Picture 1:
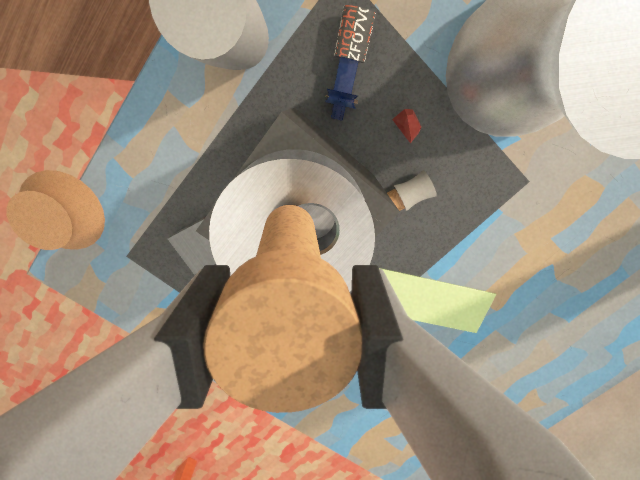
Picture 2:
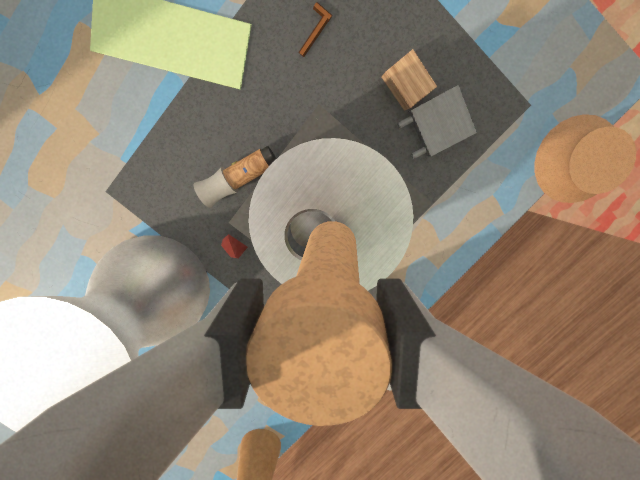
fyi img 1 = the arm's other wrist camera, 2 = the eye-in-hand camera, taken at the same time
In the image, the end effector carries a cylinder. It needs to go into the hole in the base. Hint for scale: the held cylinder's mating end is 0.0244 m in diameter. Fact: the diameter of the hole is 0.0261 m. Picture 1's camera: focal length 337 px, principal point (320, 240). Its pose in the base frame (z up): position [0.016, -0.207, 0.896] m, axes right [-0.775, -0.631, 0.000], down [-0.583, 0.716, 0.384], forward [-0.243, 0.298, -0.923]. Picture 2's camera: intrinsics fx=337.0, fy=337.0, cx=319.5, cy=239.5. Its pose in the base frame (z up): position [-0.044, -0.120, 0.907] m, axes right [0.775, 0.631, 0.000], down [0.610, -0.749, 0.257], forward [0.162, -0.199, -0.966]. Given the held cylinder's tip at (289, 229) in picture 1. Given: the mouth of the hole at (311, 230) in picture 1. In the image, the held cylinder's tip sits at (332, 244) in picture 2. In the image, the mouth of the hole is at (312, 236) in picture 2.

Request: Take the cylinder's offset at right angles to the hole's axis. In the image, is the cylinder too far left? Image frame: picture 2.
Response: No
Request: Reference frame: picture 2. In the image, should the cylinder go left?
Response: Yes
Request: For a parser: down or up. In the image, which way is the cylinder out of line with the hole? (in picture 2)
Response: down
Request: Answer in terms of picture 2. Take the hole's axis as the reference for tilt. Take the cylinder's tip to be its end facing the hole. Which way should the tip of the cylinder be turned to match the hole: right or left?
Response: Left
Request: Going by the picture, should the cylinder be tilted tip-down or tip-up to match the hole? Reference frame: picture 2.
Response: tip-down
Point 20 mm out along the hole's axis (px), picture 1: (310, 246)
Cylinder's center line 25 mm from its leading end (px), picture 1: (289, 246)
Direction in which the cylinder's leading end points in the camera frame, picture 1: [-0.07, -0.33, 0.94]
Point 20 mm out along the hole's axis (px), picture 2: (311, 246)
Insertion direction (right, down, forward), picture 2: [0.00, -0.26, 0.97]
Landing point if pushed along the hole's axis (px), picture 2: (331, 241)
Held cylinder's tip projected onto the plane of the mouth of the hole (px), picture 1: (290, 225)
